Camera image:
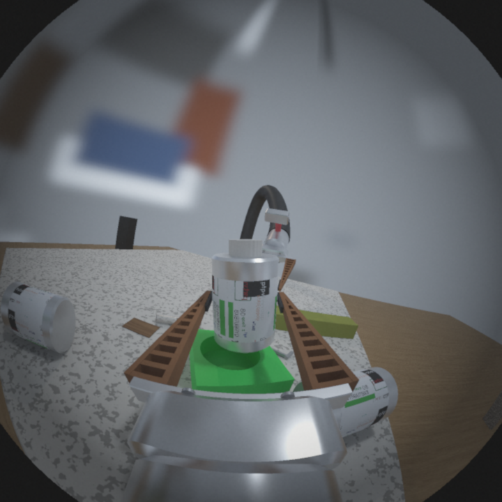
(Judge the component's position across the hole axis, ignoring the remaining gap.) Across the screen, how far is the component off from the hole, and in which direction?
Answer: 9 mm to the right
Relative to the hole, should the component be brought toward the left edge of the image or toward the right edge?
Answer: It should be brought toward the left edge.
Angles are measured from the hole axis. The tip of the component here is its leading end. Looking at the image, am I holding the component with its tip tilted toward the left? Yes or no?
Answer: No
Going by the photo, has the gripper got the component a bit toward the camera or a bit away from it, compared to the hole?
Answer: A bit away from the camera, 5 mm.
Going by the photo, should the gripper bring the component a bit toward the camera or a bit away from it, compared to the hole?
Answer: A bit toward the camera, 5 mm.
